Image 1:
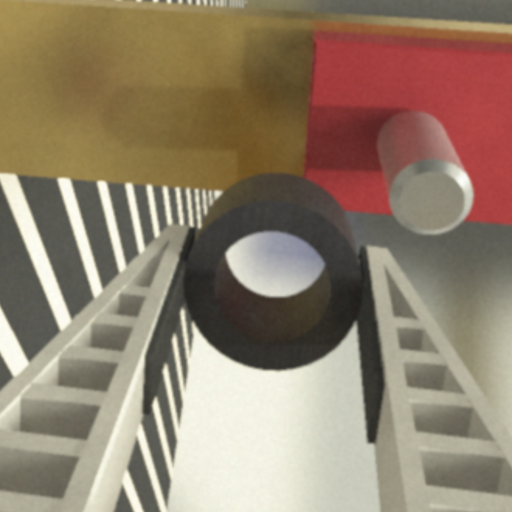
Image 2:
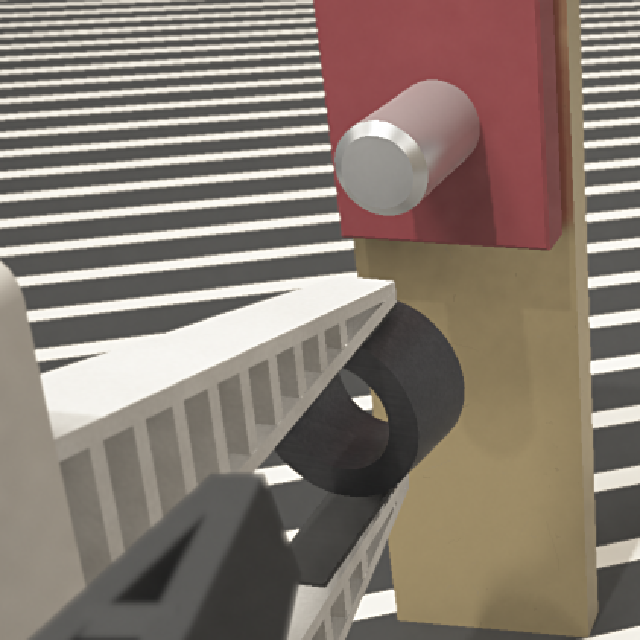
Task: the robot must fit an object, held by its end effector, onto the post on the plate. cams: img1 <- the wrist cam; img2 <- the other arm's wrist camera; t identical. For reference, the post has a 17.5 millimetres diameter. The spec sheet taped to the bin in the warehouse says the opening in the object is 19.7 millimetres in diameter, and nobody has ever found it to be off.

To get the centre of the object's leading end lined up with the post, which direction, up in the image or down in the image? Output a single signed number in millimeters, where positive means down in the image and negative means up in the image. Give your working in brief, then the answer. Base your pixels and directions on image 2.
Leading end at (387, 374), post at (377, 172)
Gap along the axis ≈ 17.4 mm
Pushed straight on, it lands at (418, 336)
Its miss has a component of 164.1 px down in the image
Scale that way ≈ 5.15 px/mm
Offset = 164.1 / 5.15 = 31.9 mm
Answer: -31.9
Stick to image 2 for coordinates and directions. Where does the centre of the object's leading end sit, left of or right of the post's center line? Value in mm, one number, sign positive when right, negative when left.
4.0
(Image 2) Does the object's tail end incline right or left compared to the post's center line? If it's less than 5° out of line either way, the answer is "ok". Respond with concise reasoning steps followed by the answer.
Leading end at (387, 374)
10 mm back along its center line: (360, 396)
If it were straight, that would be at (367, 397)
The difference has a component of 7.3 px left
At about 5.54 px/mm, that's 7.3 / 5.54 = 1.3 mm
Its tail end leans asin(1.3 / 10) = 7° that way, so its leading end points right
Answer: Left
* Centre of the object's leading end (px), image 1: (276, 248)
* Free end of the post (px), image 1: (432, 201)
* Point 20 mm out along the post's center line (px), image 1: (448, 246)
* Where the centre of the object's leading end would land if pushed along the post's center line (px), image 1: (280, 209)
